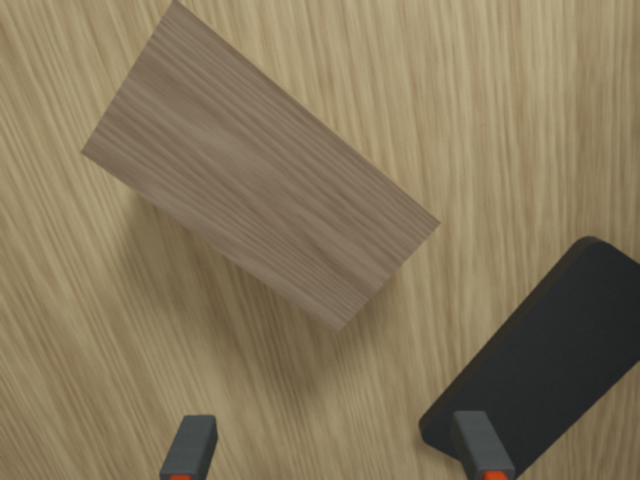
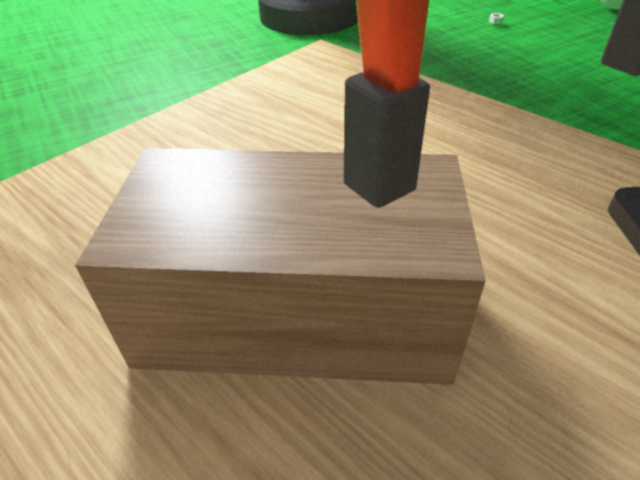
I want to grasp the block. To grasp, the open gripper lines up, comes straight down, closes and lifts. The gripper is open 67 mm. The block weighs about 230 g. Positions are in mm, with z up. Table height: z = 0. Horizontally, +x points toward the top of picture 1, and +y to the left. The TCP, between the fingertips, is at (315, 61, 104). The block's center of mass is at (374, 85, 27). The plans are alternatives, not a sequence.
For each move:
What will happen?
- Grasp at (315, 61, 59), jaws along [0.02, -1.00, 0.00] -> The fingers miss it, and close on air.
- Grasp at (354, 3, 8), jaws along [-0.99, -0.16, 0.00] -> The fingers miss it, and close on air.
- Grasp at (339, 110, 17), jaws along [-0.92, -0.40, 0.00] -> A finger hits the block on the way in.
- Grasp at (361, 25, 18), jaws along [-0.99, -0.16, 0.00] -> A finger catches its edge, and pushes it aside.
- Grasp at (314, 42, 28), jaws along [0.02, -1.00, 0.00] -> A finger catches its edge, and pushes it aside.
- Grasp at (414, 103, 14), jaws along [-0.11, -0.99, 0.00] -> It slips out as the fingers close.
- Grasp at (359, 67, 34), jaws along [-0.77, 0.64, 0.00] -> It's held firmly, and lifts cleanly.
